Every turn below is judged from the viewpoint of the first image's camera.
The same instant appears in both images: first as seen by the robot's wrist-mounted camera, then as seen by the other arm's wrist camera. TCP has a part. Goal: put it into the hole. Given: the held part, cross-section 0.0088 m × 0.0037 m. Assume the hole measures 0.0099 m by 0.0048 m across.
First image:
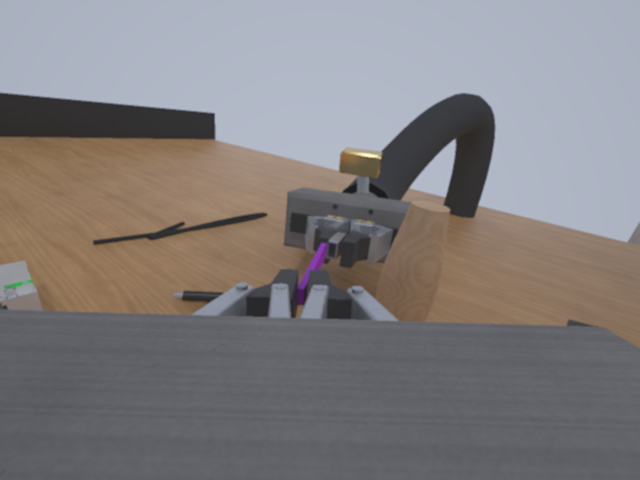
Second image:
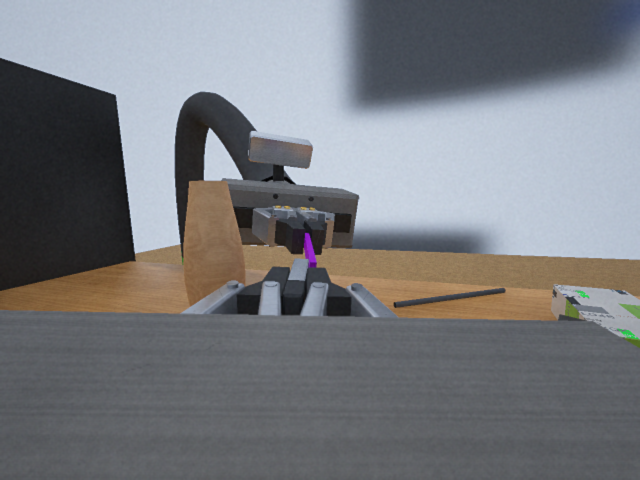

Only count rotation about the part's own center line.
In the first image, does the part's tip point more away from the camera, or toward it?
away
